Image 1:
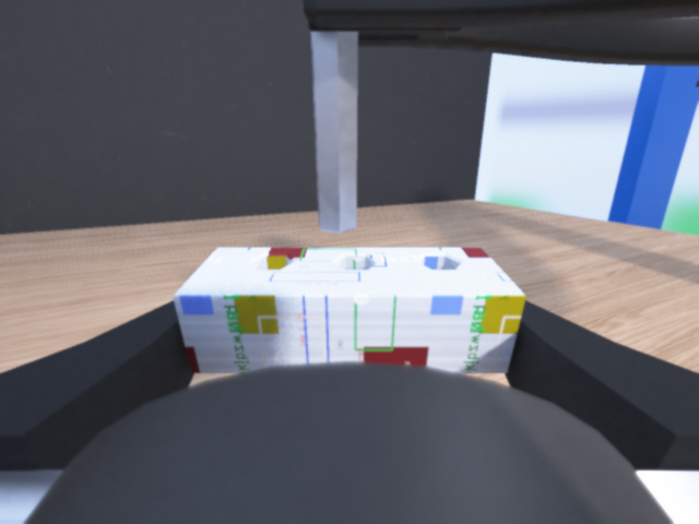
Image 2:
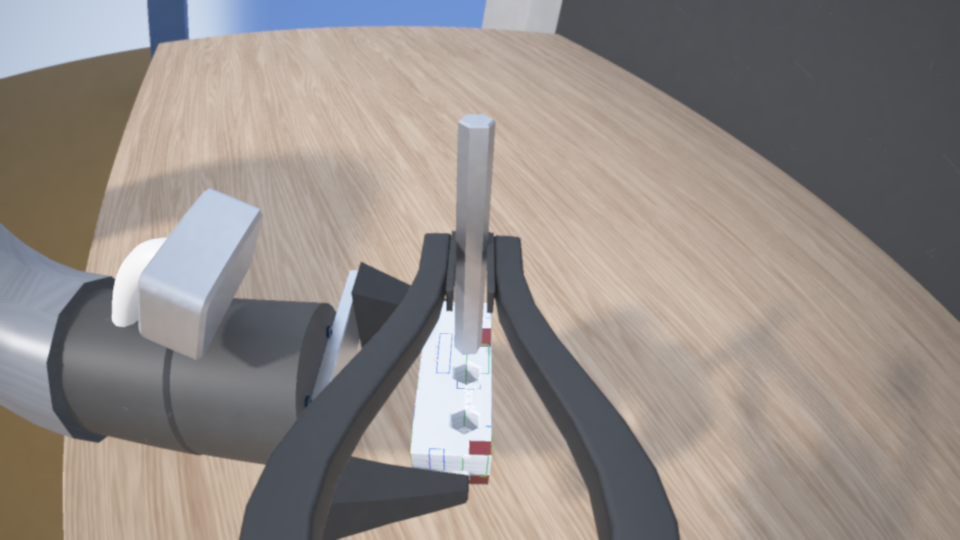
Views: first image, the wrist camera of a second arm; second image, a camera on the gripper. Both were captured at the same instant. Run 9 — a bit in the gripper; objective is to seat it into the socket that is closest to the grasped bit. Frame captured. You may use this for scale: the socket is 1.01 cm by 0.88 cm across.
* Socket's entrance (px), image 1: (355, 260)
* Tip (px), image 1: (337, 227)
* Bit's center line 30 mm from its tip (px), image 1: (334, 80)
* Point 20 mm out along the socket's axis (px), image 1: (356, 177)
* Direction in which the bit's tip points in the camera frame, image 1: [0.00, 0.91, 0.42]
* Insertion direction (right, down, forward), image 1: [0.00, 0.91, 0.42]
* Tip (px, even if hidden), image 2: (467, 346)
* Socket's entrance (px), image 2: (466, 372)
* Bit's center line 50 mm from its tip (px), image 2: (472, 225)
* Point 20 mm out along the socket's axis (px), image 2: (468, 333)
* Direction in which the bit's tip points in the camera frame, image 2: [-0.04, 0.78, 0.62]
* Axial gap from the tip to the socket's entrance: 8.5 mm
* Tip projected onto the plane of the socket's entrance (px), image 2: (467, 363)
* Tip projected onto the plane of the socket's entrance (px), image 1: (337, 260)
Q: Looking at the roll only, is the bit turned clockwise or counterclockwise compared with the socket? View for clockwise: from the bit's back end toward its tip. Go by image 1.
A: Clockwise
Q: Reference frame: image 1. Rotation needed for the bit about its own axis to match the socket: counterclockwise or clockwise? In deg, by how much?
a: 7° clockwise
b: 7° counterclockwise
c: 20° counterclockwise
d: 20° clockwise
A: c
